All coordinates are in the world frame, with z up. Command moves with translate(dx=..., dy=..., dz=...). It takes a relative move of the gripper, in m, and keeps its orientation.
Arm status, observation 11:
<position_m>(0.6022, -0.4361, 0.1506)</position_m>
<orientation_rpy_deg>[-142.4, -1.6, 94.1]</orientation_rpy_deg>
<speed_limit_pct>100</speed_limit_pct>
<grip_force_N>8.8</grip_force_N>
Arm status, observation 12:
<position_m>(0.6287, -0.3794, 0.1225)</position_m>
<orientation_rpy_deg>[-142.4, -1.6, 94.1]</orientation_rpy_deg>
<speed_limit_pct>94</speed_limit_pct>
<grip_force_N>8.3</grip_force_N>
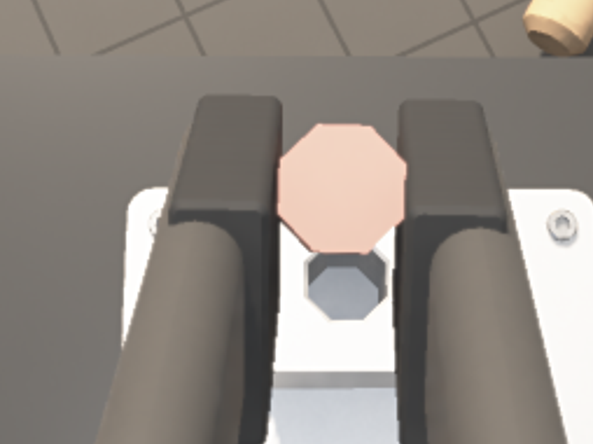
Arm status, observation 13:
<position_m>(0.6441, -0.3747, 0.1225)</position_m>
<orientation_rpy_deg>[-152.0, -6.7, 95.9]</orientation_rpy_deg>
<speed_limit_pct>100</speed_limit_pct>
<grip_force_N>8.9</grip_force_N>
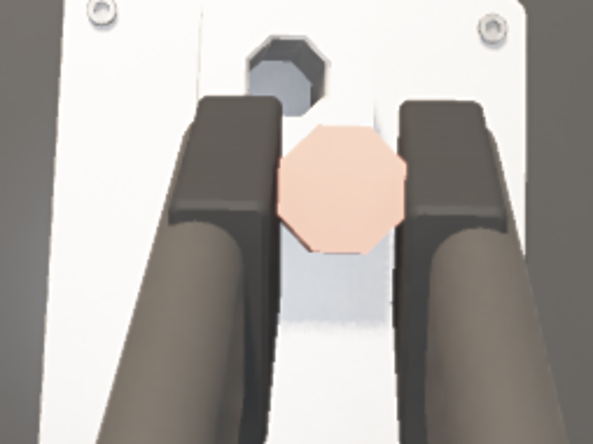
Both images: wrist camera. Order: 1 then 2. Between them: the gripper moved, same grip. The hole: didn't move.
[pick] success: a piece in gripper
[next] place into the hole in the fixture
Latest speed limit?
100%
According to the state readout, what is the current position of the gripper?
(0.6441, -0.3747, 0.1225)
